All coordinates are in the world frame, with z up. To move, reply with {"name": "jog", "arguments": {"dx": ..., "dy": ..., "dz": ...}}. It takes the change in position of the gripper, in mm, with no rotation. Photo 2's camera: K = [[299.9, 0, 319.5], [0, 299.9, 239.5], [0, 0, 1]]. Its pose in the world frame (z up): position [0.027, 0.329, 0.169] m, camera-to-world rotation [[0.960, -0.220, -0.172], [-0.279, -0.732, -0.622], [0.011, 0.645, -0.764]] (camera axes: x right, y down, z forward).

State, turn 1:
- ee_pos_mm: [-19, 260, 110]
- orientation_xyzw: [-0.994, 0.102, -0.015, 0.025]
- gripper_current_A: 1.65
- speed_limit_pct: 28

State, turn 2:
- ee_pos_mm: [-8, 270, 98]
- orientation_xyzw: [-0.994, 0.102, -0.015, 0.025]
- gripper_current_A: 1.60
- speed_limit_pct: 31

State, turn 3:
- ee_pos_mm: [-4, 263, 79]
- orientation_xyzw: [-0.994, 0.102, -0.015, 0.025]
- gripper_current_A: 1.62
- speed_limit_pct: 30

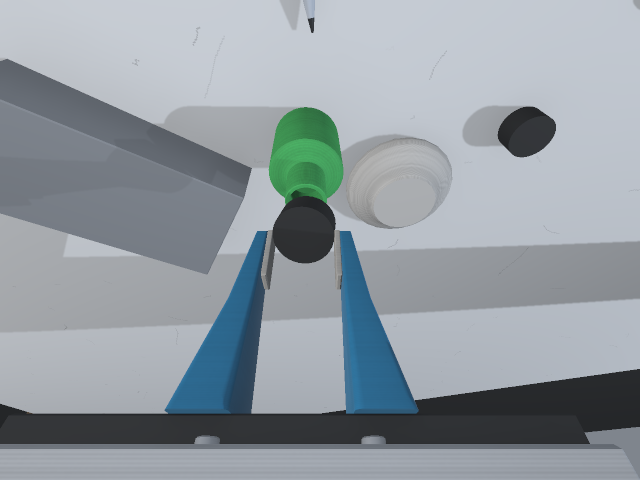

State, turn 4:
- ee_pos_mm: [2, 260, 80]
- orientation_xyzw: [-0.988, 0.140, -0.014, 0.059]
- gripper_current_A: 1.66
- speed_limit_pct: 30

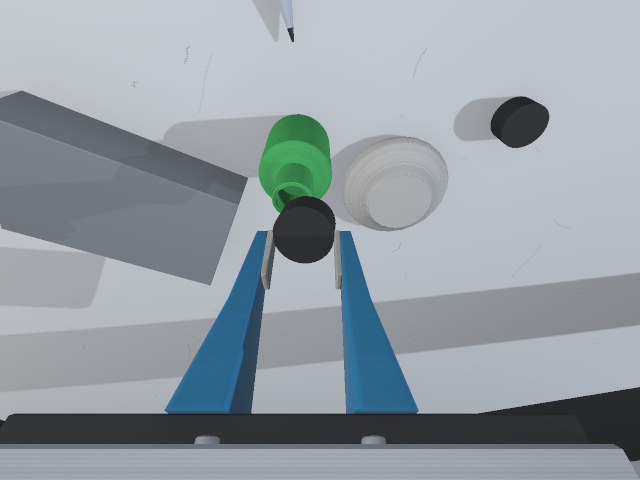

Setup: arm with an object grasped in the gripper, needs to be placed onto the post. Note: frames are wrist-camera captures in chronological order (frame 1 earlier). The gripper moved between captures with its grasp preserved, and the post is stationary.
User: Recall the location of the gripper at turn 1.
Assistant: [-19, 260, 110]

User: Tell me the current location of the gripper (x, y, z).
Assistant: [2, 260, 80]
